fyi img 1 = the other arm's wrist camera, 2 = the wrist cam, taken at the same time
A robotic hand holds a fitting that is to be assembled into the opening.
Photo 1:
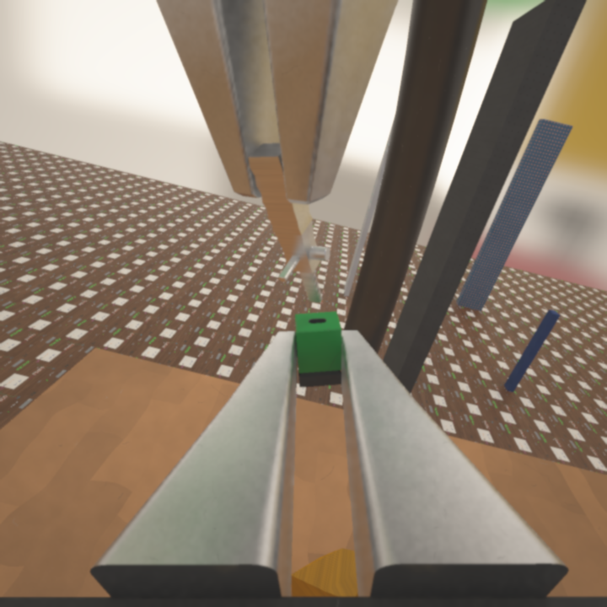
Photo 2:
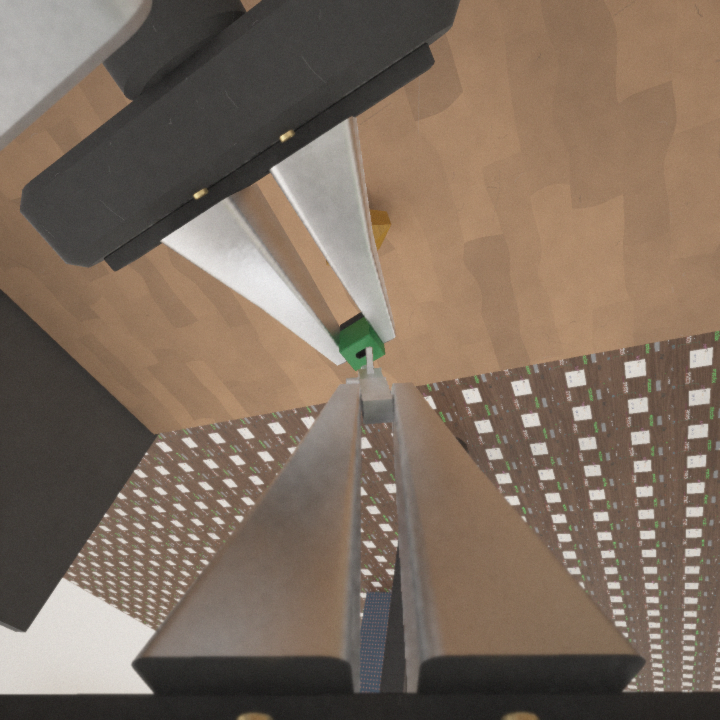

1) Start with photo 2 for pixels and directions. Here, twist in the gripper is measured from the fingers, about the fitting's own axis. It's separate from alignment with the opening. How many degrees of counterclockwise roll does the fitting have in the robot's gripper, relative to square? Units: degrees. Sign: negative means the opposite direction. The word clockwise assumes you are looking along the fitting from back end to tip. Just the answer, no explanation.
2
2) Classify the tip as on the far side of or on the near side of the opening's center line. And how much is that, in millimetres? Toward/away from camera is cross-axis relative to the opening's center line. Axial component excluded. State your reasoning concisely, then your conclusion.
Photo 2: tip at (367, 367), opening at (362, 353)
Photo 1: tip at (315, 300), opening at (317, 320)
Let g be the gap along the axis, d the offset away from photo 2's camera, and s the offset to the right in photo 2
s ≈ 1.7 mm
In photo 2 it looks 5.2 mm out along the axis: 0.53 g + 0.84 d - 0.01 s = 5.2
In photo 1 it looks 6.7 mm out along the axis: 0.86 g + 0.46 d + 0.23 s = 6.7
Solving: g = 6.1 mm, d = 2.4 mm
Answer: Far side, 2.4 mm
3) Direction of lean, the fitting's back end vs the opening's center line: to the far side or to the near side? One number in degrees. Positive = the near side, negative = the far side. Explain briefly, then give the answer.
If it were straight, the fitting would be seen about 34° from end-on
It's seen about 14° from end-on
Its back end leans 34 - 14 = 20° to the near side, so its tip points to the far side
Answer: 20
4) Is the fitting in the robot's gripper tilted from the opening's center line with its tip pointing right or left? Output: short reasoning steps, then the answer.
Tip at (367, 367)
30 mm back along its center line: (373, 390)
If it were straight, that would be at (370, 419)
The difference has a component of 3.9 px right
At about 3.15 px/mm, that's 3.9 / 3.15 = 1.2 mm
Its back end leans asin(1.2 / 30) = 2° that way, so its tip points left
Answer: Left
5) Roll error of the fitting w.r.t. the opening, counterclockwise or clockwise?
Clockwise
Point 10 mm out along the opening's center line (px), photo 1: (316, 293)
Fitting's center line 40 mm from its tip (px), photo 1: (281, 187)
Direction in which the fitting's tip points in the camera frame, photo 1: [0.23, 0.68, 0.70]
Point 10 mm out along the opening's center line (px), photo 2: (363, 368)
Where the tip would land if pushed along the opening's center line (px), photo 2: (366, 358)
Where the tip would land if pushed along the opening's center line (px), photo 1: (316, 316)
